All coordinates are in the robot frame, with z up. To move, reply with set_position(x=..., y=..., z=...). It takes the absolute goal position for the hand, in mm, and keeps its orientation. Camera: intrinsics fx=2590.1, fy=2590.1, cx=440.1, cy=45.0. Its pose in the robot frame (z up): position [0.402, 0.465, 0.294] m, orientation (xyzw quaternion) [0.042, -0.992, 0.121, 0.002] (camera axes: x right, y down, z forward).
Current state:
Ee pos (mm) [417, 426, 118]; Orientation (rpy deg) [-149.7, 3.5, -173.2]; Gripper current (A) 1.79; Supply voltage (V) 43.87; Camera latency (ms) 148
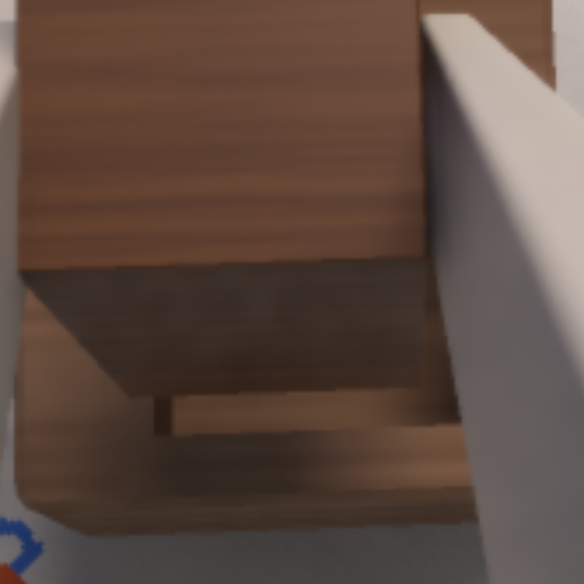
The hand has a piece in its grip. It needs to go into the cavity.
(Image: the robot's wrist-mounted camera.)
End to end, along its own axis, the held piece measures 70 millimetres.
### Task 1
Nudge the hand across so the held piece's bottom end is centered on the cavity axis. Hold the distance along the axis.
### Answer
set_position(x=415, y=424, z=118)
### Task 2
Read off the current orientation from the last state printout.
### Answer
[-149.7, 3.5, -173.2]
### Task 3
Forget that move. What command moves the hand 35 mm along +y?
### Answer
set_position(x=417, y=461, z=118)
